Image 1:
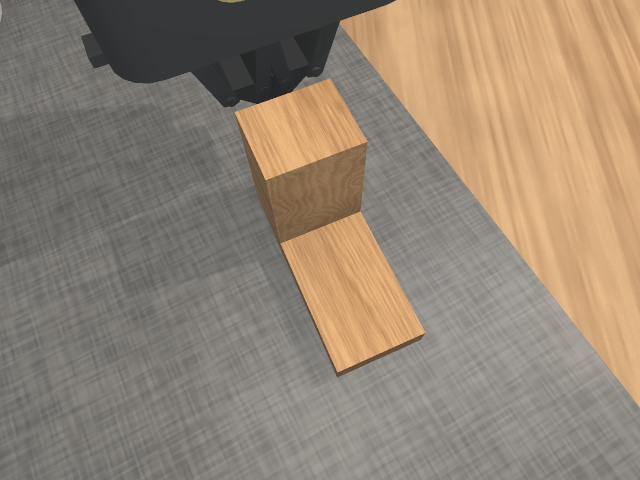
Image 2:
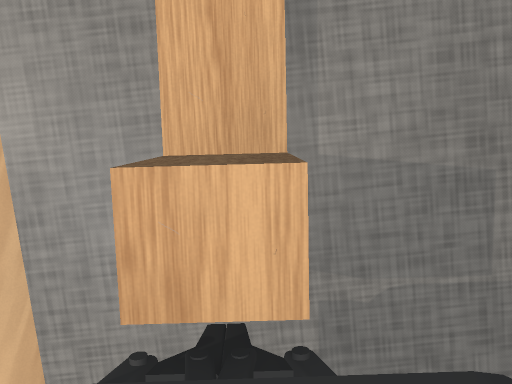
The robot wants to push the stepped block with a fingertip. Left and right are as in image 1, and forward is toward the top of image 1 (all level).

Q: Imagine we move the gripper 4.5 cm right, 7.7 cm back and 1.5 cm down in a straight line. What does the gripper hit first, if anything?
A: The stepped block
